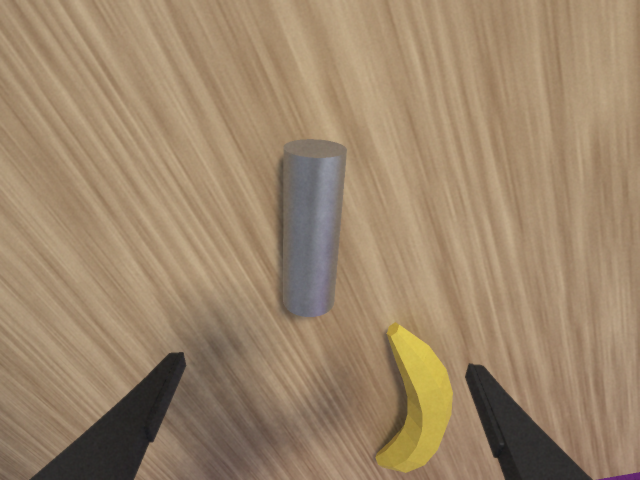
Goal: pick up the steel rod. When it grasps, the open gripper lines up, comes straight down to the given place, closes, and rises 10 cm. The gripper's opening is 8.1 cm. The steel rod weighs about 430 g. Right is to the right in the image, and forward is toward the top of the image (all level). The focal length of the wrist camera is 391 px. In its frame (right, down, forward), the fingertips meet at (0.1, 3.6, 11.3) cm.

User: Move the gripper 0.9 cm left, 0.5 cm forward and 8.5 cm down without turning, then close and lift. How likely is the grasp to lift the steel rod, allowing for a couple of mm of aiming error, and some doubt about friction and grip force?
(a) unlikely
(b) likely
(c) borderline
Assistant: c
